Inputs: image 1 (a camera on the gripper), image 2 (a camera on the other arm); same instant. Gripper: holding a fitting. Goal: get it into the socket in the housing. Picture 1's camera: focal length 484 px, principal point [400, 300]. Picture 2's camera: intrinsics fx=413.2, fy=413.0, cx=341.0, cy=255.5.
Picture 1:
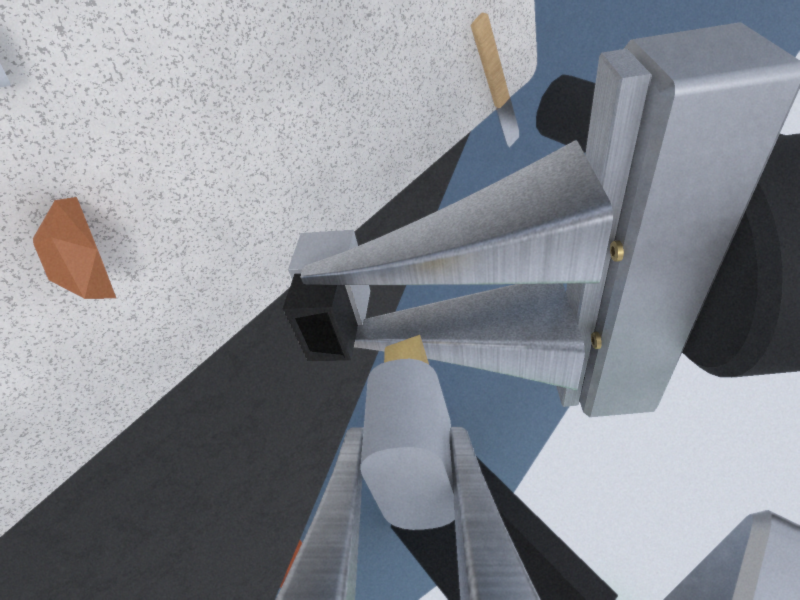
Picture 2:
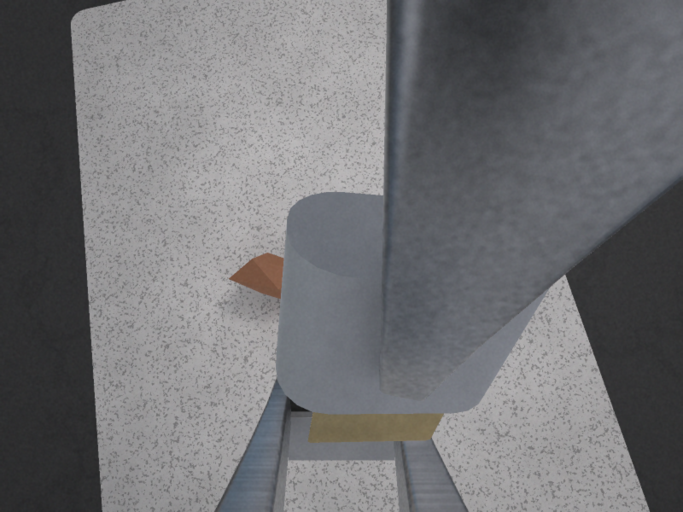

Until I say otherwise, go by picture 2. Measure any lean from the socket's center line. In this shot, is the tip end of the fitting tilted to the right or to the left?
It's tilted to the left.
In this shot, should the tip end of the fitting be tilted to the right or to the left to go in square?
It should be tilted to the right.
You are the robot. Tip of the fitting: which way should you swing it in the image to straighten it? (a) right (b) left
a
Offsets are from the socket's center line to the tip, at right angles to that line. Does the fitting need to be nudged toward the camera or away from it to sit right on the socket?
Away from it
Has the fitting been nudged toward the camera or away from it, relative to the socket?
Toward it
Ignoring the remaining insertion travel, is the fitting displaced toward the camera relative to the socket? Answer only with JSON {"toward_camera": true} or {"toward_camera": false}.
{"toward_camera": true}
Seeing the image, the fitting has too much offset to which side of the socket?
The right
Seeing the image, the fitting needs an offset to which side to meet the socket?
The left
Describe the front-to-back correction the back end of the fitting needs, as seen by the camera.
Leaning away from the camera
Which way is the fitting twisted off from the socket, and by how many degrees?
Counterclockwise, 6°
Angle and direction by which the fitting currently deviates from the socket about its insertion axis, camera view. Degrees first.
6° counterclockwise
